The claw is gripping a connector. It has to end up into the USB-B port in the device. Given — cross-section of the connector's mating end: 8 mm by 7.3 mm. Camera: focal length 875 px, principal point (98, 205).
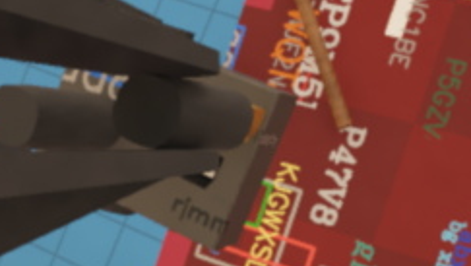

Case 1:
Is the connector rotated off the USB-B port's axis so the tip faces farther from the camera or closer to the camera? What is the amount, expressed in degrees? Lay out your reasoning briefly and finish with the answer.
Tip at (241, 120)
30 mm back along its center line: (189, 114)
If it were straight, that would be at (189, 114)
The difference has a component of 0.0 px farther from the camera
At about 5.37 px/mm, that's 0.0 / 5.37 = 0.0 mm
Its back end leans asin(0.0 / 30) = 0° that way
Answer: 0 degrees
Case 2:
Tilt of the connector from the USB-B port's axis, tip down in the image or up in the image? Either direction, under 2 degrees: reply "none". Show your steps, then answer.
Tip at (241, 120)
30 mm back along its center line: (189, 114)
If it were straight, that would be at (189, 114)
The difference has a component of 0.0 px down in the image
At about 5.75 px/mm, that's 0.0 / 5.75 = 0.0 mm
Its back end leans asin(0.0 / 30) = 0° that way
Answer: none
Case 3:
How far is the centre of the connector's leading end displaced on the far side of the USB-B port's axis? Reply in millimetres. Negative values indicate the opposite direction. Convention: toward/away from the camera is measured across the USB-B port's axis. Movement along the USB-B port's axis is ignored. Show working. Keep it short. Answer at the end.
Tip at (241, 120), USB-B port at (199, 166)
Gap along the axis ≈ 0.4 mm
Pushed straight in, it lands at (242, 120)
Its miss has a component of 41.6 px closer to the camera
Scale that way ≈ 4.58 px/mm
Offset = 41.6 / 4.58 = 9.1 mm
Answer: -9.1
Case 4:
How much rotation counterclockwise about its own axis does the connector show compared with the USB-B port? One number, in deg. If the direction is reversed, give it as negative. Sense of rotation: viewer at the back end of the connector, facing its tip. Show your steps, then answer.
Across its tip, its midline runs from (235, 136) to (248, 103)
Matched to the USB-B port, that would run from (235, 136) to (248, 103)
So it's rolled about 0°
Answer: 0
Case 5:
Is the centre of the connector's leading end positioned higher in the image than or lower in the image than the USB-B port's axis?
Higher
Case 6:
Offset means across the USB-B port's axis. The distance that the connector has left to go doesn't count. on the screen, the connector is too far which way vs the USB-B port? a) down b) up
b
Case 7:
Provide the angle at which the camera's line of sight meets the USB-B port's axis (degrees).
20
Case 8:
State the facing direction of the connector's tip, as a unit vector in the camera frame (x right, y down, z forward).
[0.45, -0.06, 0.89]
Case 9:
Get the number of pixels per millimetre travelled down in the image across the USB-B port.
4.7
